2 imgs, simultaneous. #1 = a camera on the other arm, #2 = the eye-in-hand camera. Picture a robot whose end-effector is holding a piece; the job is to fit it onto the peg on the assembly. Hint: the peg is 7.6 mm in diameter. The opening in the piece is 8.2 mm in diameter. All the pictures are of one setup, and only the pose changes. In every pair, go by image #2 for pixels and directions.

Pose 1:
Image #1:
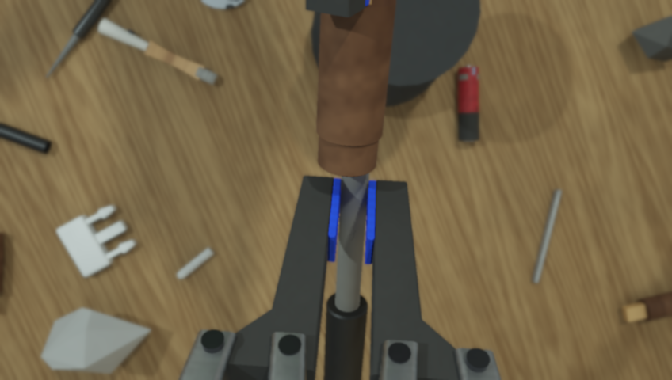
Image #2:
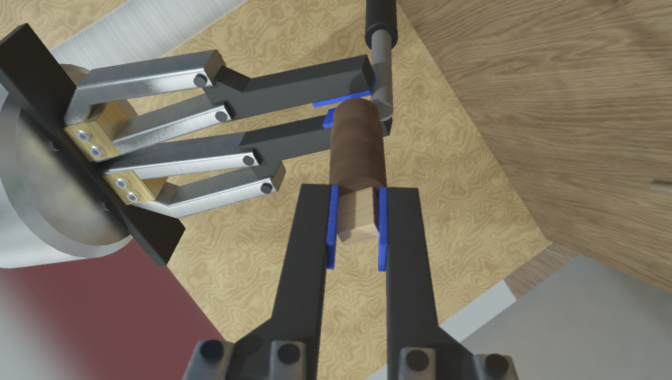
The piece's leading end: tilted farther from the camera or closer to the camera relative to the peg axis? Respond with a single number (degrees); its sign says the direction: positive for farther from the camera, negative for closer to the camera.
-0.1
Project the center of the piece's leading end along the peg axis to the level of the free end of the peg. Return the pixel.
[356, 112]

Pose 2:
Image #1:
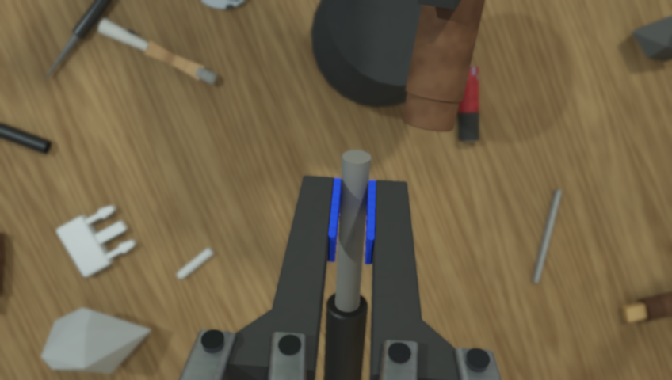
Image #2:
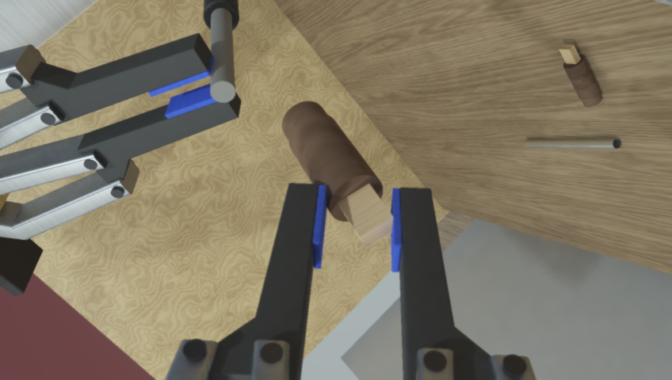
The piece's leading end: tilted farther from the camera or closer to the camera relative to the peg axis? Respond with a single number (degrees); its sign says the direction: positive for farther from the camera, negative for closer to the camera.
-0.9
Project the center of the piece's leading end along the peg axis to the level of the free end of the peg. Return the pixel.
[302, 117]

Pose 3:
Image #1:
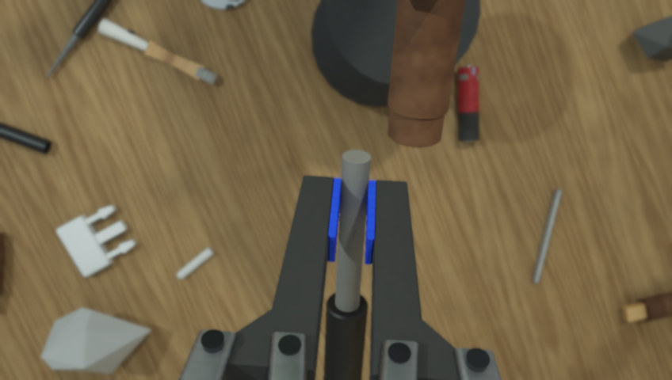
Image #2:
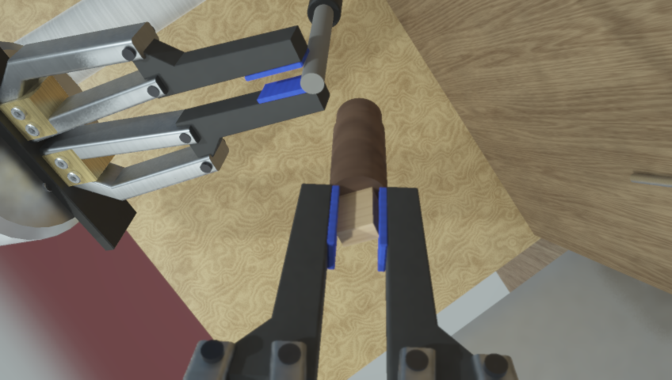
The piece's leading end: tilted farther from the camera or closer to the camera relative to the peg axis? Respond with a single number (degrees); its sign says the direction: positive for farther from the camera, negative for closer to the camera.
+0.2
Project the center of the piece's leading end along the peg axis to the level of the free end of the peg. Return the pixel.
[359, 113]
